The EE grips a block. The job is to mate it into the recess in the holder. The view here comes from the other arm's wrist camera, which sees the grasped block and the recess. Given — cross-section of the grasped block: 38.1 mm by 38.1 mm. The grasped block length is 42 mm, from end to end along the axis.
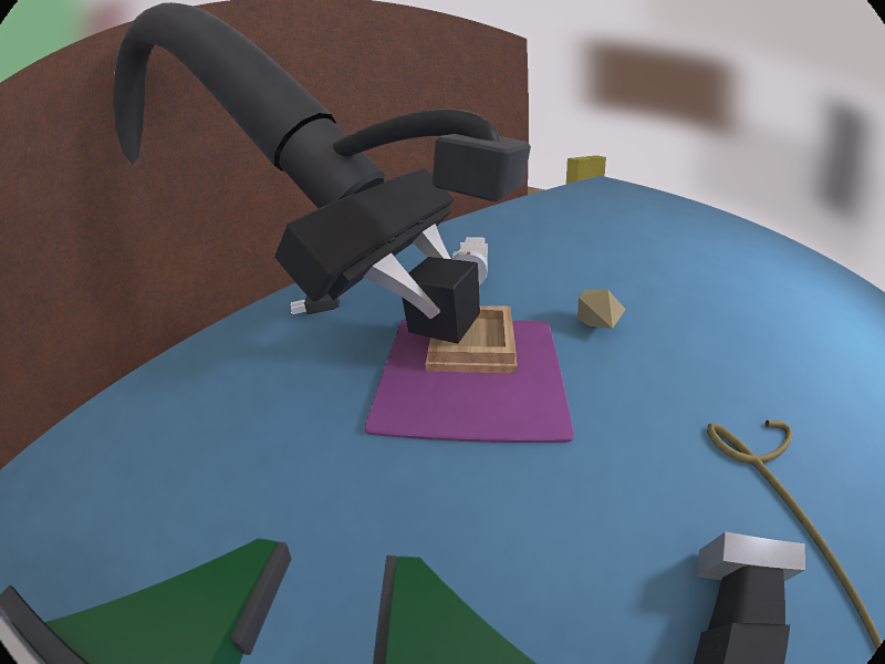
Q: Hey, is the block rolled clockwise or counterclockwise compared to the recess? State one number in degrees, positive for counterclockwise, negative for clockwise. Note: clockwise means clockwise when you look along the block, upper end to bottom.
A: -20.8
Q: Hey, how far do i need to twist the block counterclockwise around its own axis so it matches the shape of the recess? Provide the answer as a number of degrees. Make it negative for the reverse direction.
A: 20.8
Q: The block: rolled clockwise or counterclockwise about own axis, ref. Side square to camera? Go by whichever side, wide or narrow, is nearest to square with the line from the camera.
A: clockwise
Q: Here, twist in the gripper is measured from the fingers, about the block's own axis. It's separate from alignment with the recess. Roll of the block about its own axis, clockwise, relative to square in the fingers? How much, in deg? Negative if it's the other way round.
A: 0.0
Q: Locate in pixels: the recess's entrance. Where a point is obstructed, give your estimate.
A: (472, 326)
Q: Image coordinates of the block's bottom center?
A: (445, 323)
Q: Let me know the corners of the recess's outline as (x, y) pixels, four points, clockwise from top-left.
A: (444, 309), (502, 310), (505, 347), (437, 345)
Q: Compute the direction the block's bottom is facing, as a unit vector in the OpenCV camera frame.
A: [0.09, 0.81, 0.58]
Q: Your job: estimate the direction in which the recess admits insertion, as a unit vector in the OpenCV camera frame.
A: [0.05, 0.81, 0.59]
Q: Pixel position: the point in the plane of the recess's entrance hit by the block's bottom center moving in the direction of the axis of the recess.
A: (445, 326)
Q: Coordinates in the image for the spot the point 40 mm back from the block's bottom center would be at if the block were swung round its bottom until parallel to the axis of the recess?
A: (442, 272)
